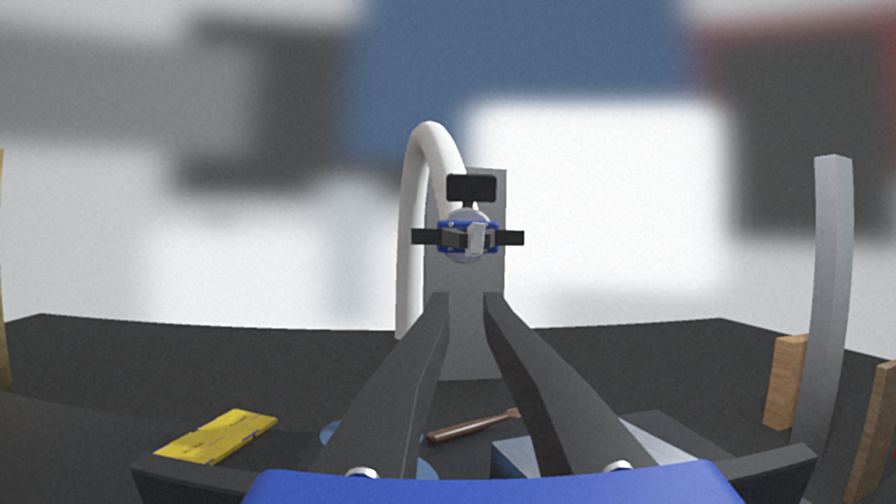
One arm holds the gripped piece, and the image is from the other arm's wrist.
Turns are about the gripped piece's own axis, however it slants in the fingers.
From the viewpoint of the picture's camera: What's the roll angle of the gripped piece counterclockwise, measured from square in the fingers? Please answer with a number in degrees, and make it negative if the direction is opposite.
-5
